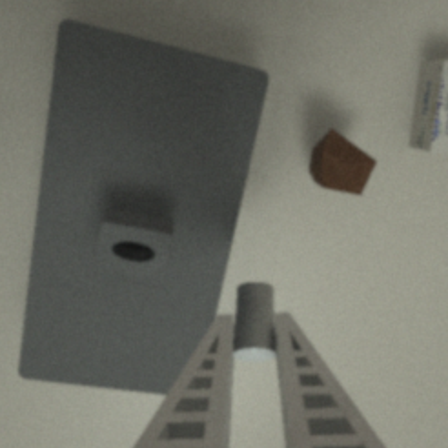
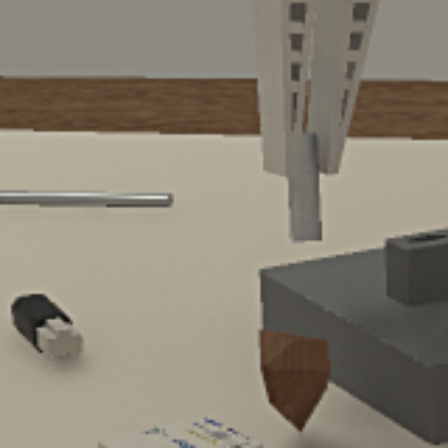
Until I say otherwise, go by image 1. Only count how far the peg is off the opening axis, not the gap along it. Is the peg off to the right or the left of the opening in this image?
The right
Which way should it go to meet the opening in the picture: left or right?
Left
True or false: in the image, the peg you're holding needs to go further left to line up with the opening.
True
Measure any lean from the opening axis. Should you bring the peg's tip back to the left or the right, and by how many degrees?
The left, 10°
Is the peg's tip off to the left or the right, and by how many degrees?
The right, 10°
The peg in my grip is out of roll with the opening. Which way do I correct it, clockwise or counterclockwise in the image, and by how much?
Clockwise, by 14°.
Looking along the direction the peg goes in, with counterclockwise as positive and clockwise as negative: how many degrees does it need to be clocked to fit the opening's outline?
-14°
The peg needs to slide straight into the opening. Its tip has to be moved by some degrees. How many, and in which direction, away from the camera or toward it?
11 degrees, away from the camera.
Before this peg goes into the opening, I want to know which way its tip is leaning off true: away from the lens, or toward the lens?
Toward the lens
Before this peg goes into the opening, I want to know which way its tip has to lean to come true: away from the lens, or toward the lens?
Away from the lens
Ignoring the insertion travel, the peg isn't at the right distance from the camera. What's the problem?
It's too far from the camera.
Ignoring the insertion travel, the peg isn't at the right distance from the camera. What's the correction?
Bring it closer to the camera.
